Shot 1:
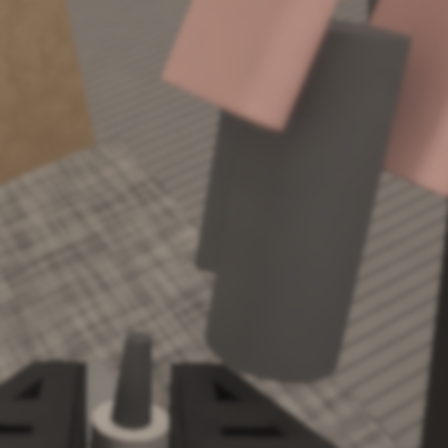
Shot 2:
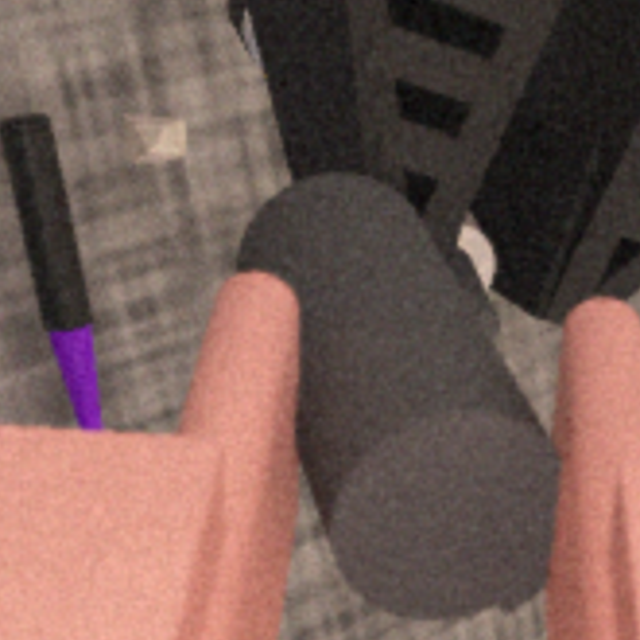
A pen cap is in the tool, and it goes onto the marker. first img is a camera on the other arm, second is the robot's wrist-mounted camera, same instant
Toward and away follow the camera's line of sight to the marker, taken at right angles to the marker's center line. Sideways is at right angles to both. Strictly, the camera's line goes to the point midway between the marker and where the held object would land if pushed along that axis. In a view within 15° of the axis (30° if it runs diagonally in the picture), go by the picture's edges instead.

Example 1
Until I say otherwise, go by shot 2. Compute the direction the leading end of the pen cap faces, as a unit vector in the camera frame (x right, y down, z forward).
[-0.33, -0.55, 0.77]
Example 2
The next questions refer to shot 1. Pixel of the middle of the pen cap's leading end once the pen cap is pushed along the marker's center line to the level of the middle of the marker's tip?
[269, 354]
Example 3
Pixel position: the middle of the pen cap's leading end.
[270, 349]
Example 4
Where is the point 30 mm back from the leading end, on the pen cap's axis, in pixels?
[325, 78]
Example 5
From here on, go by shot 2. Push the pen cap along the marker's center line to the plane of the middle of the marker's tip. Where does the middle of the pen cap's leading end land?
[332, 260]
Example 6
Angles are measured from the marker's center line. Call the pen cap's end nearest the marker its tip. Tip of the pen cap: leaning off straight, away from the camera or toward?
Away
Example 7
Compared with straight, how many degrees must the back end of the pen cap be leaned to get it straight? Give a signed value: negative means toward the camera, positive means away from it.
+3°
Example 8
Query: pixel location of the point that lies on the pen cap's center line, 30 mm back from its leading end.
[431, 472]
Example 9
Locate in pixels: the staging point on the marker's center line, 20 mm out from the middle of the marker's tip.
[569, 464]
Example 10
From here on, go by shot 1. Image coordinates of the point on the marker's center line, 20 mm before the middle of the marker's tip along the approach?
[154, 161]
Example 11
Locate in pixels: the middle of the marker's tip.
[138, 336]
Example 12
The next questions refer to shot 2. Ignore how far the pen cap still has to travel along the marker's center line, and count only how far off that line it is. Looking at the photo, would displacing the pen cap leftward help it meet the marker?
No
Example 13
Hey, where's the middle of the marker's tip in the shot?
[483, 328]
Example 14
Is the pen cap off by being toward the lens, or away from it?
Toward the lens, 12 mm.
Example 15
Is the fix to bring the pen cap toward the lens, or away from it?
Away from the lens, 12 mm.
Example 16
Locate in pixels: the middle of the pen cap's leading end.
[334, 263]
